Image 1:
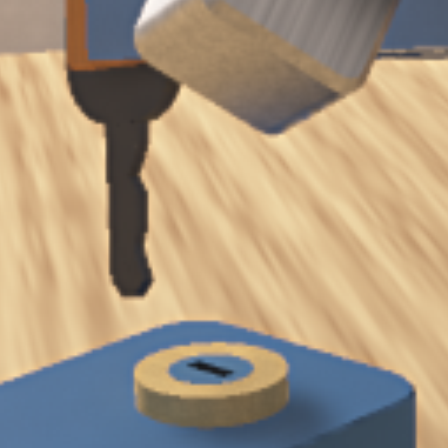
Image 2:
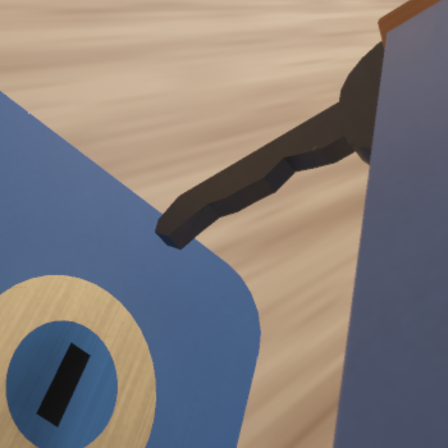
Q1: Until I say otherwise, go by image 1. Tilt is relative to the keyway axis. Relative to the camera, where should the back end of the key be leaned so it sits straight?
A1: Toward the camera

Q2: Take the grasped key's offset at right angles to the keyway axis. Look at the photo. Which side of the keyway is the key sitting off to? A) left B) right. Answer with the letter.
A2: A

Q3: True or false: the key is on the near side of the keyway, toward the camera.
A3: False
